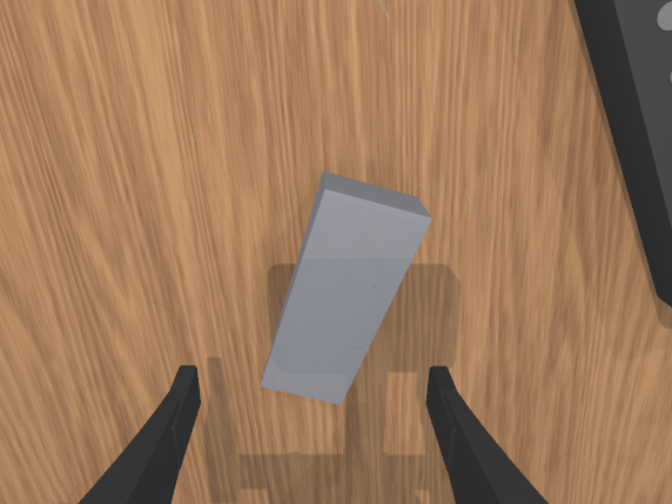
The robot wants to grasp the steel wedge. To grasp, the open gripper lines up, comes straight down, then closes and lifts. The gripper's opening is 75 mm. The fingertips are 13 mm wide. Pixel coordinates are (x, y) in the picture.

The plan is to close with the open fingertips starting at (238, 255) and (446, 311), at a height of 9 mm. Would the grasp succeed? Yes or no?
Yes
